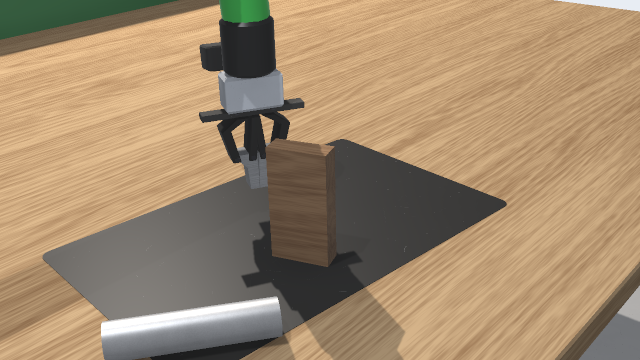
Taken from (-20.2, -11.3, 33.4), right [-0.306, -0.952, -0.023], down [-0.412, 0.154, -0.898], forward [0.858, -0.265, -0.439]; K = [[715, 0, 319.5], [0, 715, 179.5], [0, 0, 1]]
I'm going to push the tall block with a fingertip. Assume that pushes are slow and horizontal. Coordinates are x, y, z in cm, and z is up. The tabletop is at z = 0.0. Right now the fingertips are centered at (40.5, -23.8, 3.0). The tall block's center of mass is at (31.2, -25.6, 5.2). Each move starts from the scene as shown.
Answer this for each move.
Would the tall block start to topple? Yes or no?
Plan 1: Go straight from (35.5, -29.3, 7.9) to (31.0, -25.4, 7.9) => Yes
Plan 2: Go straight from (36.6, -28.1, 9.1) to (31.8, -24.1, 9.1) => Yes
